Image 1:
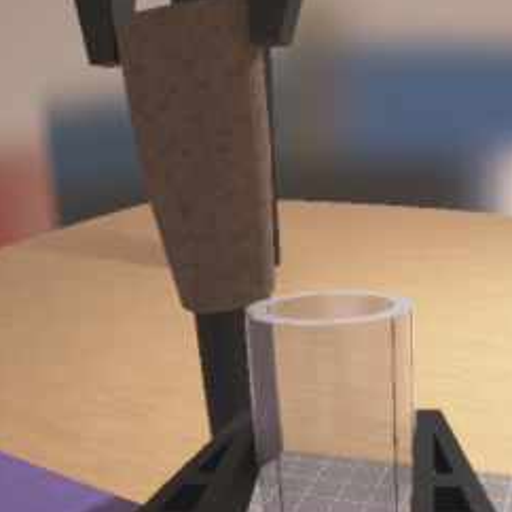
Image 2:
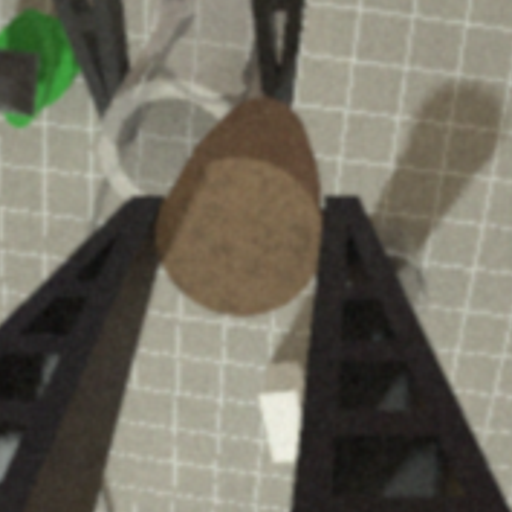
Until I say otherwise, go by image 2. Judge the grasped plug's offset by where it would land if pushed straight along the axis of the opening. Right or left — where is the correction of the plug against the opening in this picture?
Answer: Left
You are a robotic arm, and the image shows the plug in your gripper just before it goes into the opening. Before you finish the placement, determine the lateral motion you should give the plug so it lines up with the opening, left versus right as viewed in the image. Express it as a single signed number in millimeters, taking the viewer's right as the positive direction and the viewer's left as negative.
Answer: -14.1 mm
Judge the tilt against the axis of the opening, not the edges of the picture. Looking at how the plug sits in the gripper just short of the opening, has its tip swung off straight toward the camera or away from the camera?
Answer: Its tip has swung 11° away from the camera.
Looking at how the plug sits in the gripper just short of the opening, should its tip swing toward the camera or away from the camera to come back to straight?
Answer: Its tip should swing 11° toward the camera.
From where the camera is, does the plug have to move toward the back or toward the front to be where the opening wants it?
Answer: back
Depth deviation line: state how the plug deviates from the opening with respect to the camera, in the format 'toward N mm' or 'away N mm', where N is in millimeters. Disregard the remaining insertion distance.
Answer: toward 8.4 mm
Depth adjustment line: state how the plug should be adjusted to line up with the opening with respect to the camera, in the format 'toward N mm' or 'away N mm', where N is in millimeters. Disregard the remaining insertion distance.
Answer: away 8.4 mm
